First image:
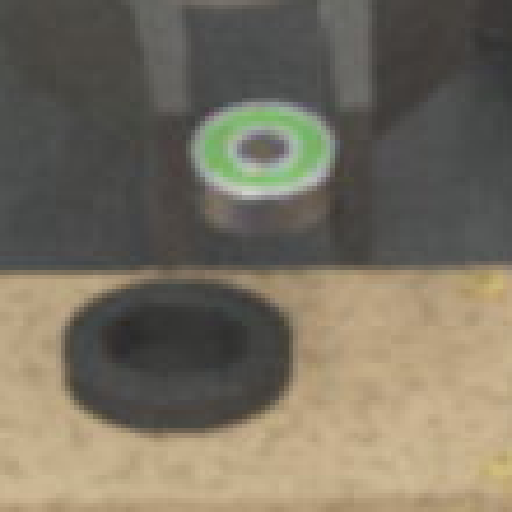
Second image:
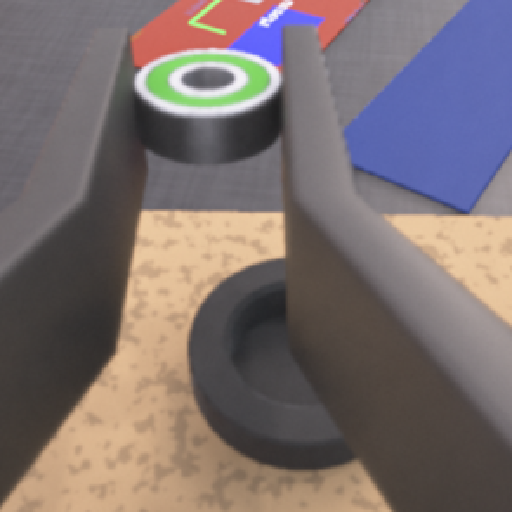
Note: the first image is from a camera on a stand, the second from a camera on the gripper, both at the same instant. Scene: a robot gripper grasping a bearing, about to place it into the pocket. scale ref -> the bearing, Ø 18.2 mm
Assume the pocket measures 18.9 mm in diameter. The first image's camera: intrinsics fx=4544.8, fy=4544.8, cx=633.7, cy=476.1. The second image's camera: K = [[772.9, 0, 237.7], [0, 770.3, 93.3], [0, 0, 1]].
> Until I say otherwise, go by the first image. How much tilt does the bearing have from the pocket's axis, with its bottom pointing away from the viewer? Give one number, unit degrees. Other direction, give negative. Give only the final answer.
9
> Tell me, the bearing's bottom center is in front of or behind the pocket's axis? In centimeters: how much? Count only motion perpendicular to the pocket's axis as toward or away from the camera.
1.1 cm in front
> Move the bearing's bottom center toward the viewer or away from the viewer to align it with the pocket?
away
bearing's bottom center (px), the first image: (264, 190)
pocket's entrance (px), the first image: (176, 334)
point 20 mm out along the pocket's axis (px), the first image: (173, 202)
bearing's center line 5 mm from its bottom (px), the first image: (263, 159)
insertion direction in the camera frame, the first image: [-0.03, 0.83, 0.56]
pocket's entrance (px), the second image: (299, 338)
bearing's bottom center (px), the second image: (209, 126)
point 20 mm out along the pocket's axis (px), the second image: (301, 234)
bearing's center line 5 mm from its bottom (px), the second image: (208, 91)
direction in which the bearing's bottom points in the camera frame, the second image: [0.01, 0.89, 0.45]
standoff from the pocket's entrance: 2.8 cm
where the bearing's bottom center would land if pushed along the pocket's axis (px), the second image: (219, 276)
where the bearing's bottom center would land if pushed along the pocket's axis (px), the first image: (267, 376)
